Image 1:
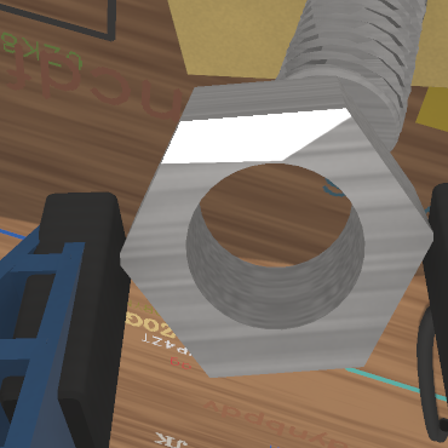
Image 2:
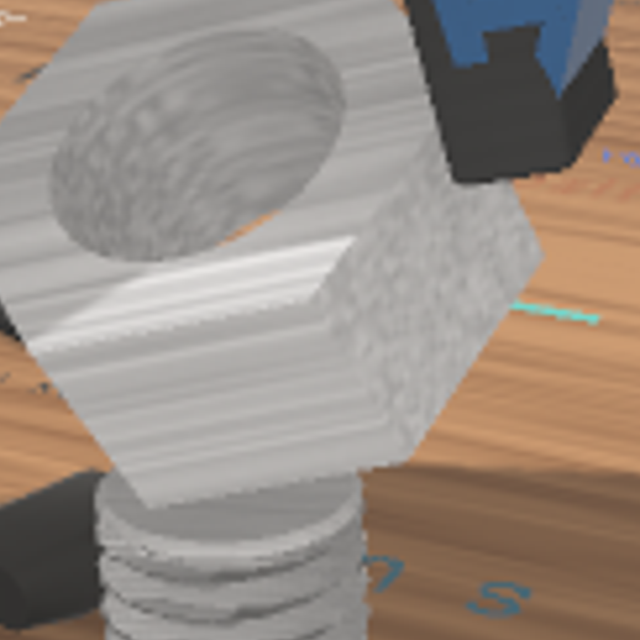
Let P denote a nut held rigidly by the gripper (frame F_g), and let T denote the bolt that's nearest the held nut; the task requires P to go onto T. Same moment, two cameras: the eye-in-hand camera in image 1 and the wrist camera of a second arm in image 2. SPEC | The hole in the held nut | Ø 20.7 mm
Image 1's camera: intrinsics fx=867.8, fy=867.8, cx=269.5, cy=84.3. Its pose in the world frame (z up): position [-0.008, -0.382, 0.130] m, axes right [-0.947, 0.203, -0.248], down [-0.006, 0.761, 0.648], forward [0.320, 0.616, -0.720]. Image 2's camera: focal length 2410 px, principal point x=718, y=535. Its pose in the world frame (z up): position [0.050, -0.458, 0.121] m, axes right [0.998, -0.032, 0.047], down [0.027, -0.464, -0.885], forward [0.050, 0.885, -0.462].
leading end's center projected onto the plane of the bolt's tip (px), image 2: x=303, y=482
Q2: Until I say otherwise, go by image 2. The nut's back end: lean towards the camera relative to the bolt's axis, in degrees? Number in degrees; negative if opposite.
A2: 23.8
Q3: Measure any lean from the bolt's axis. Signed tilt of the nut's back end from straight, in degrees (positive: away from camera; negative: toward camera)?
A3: -23.8°
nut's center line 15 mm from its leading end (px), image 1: x=275, y=241
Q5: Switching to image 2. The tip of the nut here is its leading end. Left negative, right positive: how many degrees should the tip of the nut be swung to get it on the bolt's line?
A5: -21.4°
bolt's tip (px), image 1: x=332, y=123
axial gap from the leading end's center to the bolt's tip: 0.014 m
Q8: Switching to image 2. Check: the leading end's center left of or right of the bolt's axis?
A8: right
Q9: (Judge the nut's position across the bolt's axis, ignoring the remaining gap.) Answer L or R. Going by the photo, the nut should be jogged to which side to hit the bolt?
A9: L
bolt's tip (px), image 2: x=229, y=484
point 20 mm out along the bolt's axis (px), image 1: x=302, y=230
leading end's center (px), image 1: x=275, y=196
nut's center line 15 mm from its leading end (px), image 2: x=208, y=162
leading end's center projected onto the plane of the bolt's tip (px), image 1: x=298, y=126
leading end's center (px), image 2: x=297, y=307
